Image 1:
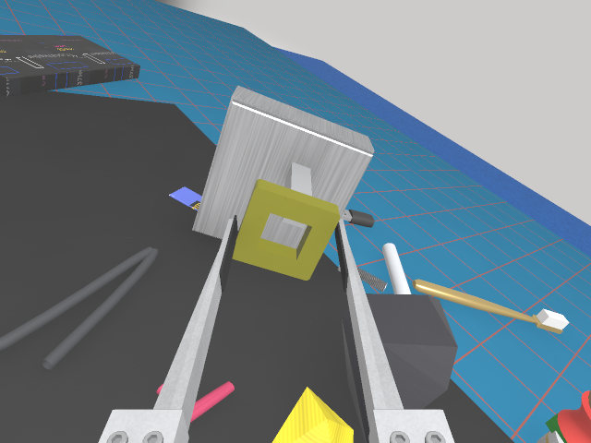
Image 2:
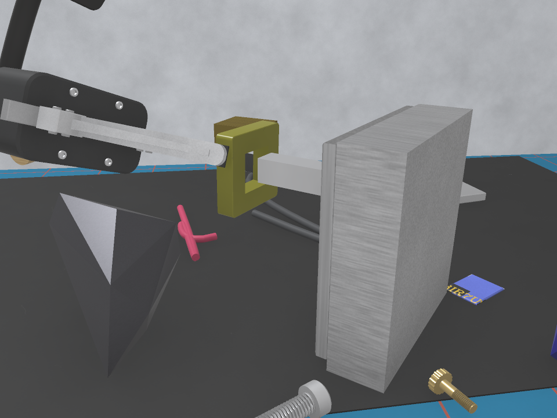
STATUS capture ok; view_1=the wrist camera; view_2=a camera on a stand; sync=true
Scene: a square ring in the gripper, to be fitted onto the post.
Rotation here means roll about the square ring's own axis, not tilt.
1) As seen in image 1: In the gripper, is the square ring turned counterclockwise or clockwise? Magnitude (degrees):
21° clockwise
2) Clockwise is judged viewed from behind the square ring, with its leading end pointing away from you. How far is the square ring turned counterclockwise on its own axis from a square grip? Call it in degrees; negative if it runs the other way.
-21
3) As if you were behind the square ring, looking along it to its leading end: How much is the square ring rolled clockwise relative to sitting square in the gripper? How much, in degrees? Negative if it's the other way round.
21
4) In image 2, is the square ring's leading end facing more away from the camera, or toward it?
Toward
